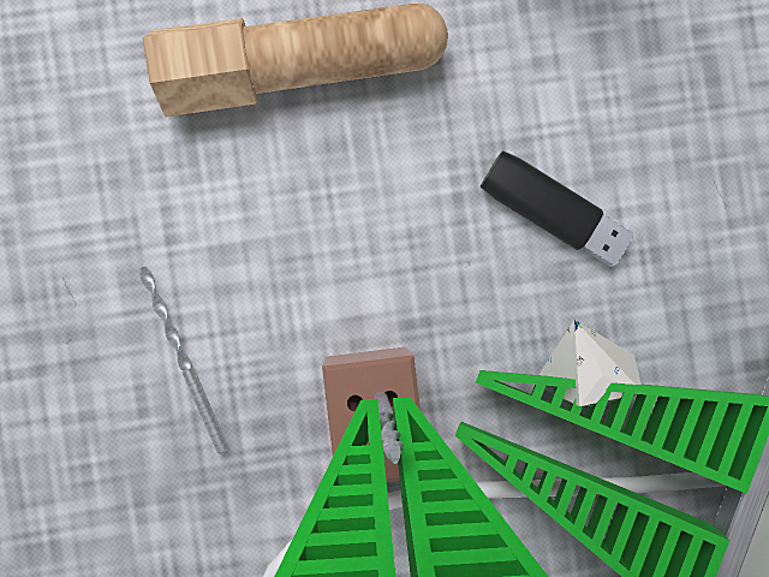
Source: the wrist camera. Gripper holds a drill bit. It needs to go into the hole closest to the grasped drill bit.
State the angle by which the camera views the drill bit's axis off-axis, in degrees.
9
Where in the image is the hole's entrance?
(389, 398)
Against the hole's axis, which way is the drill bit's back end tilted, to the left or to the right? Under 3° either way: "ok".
ok
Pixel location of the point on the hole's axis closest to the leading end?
(389, 398)
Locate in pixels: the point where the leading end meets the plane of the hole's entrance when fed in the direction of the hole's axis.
(380, 398)
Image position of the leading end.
(380, 398)
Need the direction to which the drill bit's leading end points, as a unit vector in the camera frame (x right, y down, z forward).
[-0.05, 0.01, 1.00]
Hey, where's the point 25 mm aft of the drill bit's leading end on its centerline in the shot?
(385, 415)
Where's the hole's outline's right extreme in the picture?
(398, 398)
